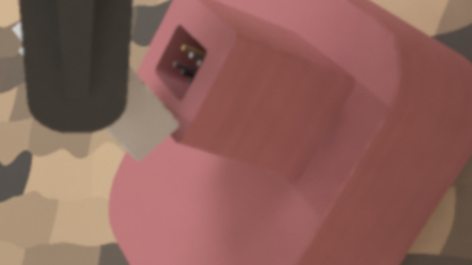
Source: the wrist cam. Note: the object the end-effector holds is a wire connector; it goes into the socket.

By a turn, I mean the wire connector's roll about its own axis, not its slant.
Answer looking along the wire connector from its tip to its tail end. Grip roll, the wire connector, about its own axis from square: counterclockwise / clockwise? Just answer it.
Clockwise
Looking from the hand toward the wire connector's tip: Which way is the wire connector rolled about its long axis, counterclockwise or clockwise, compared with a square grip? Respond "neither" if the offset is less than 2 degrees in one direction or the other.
Counterclockwise
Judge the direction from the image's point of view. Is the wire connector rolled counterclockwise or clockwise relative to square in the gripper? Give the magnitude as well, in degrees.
Counterclockwise, 27 degrees
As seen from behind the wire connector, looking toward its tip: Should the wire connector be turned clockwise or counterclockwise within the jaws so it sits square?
Clockwise
